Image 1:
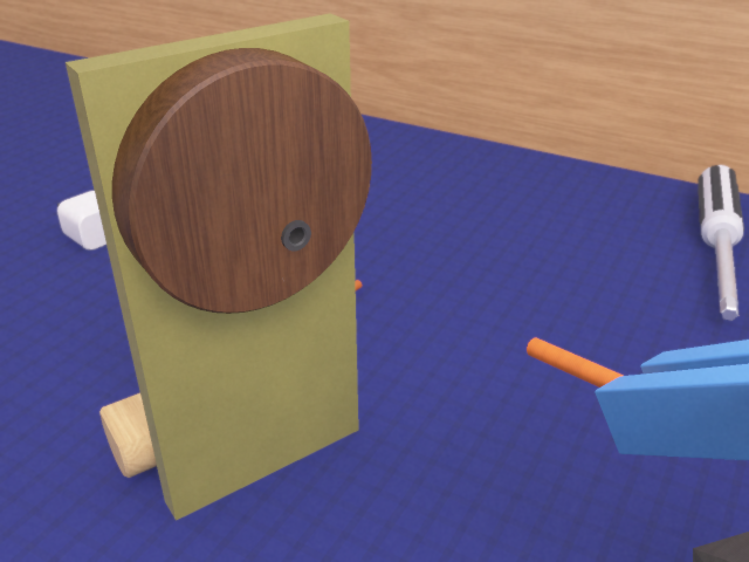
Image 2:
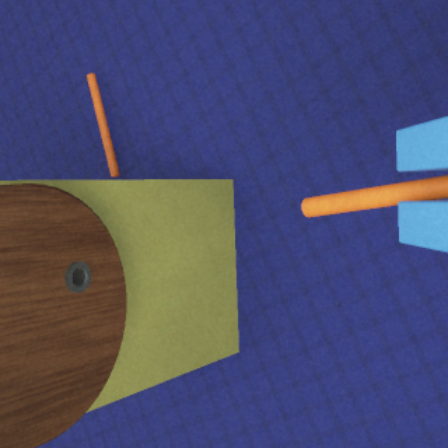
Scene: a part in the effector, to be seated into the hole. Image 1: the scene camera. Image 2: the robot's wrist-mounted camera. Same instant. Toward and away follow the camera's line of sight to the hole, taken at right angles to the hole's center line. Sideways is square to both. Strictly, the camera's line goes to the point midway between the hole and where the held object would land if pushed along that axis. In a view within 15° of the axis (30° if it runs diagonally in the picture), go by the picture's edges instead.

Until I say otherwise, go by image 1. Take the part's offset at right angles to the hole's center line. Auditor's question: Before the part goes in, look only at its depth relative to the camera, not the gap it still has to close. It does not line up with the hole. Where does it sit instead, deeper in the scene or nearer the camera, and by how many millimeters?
Deeper in the scene, 15 mm
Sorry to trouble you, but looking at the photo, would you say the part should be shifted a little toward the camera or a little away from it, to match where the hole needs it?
toward
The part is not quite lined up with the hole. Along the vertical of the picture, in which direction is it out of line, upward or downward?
Upward
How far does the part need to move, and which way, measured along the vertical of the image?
15 mm toward the bottom
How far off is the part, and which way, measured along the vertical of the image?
15 mm toward the top
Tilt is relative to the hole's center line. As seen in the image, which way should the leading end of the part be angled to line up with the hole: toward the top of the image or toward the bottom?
top
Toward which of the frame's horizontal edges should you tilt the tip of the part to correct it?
Toward the top edge
